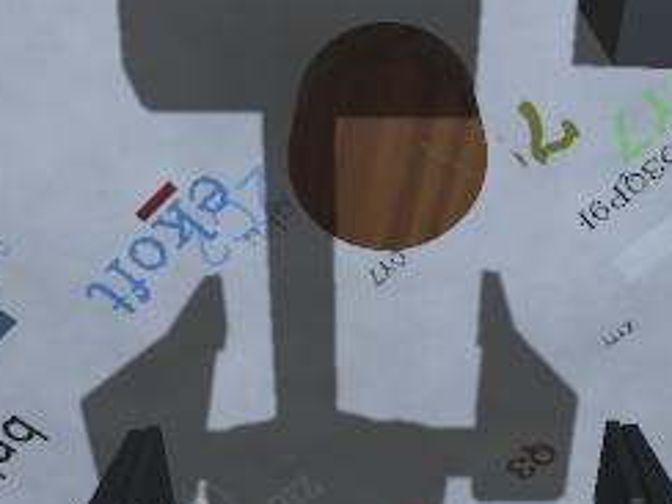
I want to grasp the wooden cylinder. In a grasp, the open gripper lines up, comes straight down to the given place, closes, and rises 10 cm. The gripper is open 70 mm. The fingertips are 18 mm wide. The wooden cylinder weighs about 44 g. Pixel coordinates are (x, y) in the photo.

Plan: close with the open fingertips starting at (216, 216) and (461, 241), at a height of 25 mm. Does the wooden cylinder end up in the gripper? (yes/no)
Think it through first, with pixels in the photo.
Way in: clear.
The fingers overlap it by 10 mm from their tips.
They only catch its edge, so the first finger pushes it aside.
Answer: no
